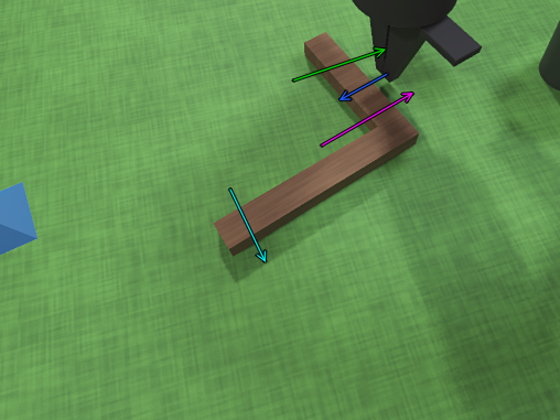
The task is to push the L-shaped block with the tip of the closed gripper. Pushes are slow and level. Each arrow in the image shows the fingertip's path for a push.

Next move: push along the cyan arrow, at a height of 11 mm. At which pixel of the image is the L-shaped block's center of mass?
(333, 139)

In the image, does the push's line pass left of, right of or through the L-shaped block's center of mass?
Left of it

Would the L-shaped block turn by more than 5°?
Yes
